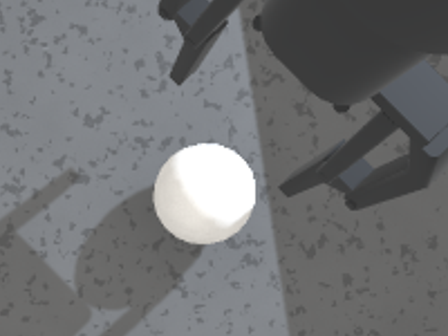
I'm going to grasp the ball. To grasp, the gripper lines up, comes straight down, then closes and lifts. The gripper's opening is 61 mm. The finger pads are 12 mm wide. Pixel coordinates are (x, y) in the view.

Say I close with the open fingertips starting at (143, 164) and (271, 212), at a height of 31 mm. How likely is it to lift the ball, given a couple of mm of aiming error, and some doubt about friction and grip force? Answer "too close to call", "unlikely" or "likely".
too close to call
